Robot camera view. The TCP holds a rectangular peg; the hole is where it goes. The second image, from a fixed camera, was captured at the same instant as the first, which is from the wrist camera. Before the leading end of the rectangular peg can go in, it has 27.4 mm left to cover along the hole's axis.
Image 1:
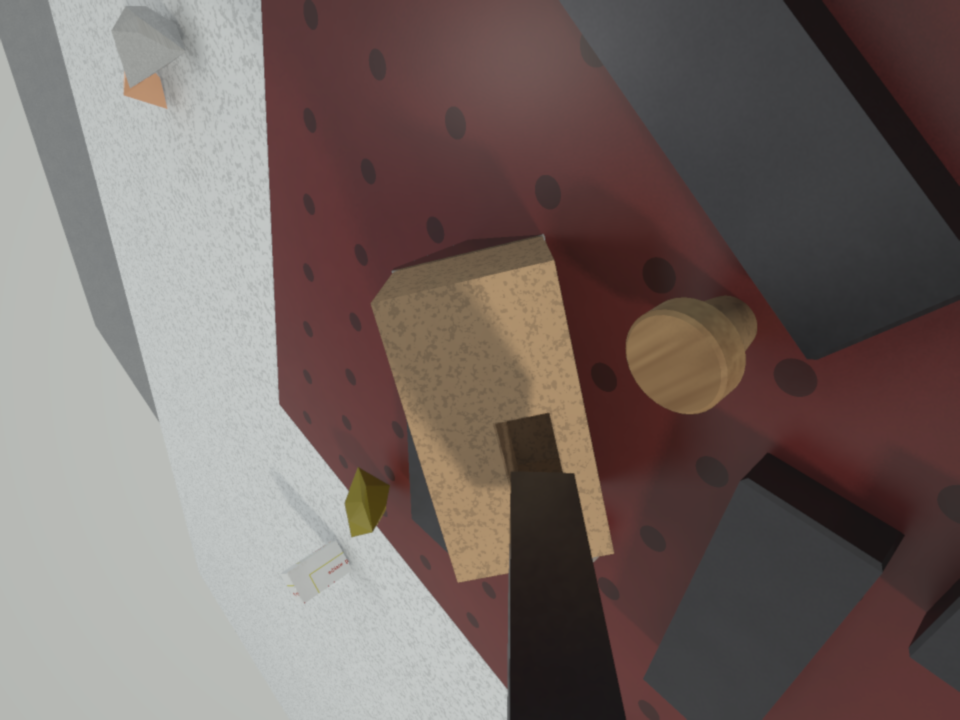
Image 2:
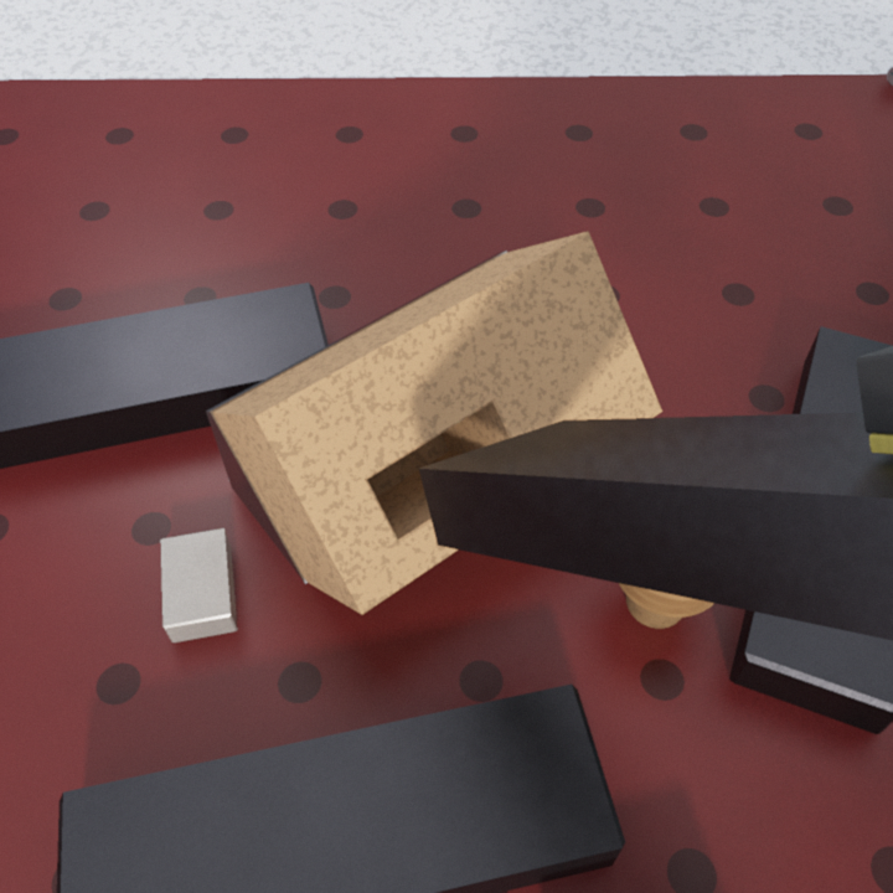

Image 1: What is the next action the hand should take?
Tilt the rectangular peg's back end 4° away from the camera, pivoting on its tip. Twist it 14° counterclockwise, as seen from its back end. Shift the rectangular peg 0.7 mm right and 1.6 mm towards the camera. Then guide it straight in.

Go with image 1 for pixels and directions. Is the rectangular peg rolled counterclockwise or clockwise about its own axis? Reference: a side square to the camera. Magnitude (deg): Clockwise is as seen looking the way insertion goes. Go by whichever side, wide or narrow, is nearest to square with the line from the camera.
6° clockwise

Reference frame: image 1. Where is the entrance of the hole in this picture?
[535, 472]

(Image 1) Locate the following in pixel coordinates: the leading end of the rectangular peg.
[539, 533]

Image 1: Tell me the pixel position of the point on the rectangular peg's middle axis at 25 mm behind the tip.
[544, 596]

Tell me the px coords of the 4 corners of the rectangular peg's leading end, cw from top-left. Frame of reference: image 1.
[515, 473], [568, 475], [563, 590], [512, 588]

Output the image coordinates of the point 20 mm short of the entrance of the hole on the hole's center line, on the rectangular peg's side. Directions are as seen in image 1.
[540, 511]

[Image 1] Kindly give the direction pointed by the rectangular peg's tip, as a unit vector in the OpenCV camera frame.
[0.05, -0.28, 0.96]

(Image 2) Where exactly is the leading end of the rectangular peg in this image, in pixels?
[499, 480]

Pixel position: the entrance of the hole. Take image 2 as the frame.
[447, 469]

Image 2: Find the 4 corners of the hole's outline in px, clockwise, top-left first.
[367, 479], [494, 401], [521, 460], [399, 540]

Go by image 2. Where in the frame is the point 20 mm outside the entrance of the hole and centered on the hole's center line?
[489, 476]

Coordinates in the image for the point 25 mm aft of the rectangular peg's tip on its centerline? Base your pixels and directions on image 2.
[575, 485]

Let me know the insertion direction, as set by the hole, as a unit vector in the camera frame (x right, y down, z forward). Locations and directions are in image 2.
[-0.44, -0.05, 0.89]

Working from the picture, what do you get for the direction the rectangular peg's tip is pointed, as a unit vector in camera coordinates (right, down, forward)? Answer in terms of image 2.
[-0.49, -0.01, 0.87]

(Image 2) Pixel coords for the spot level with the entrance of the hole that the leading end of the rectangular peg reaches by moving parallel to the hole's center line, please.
[440, 469]

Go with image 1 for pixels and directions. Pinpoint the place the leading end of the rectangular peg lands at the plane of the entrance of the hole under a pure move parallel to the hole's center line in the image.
[533, 477]

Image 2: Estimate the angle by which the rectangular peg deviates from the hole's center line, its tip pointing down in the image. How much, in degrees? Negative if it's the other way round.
3

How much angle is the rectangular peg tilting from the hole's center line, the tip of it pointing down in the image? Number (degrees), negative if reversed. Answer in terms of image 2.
3
